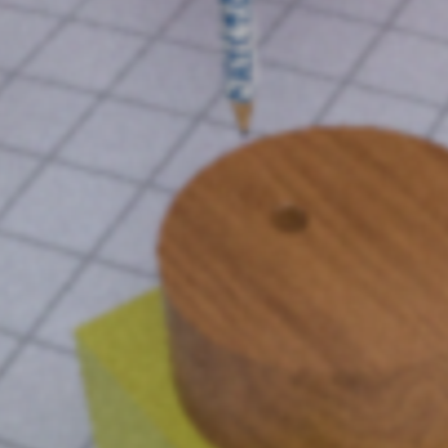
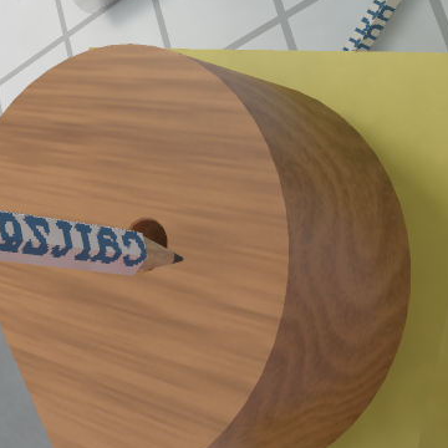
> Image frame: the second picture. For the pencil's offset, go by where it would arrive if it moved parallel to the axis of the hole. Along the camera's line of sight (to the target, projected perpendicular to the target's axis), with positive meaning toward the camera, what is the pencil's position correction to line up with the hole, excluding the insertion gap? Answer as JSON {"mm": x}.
{"mm": -16}

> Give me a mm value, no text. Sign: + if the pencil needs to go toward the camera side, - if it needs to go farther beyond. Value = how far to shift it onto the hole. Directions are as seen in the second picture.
-16

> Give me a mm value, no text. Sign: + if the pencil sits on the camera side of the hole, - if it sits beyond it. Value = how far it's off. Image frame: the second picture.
16

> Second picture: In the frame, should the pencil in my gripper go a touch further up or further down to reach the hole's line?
up

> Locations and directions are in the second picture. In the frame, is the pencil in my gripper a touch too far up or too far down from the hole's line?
down
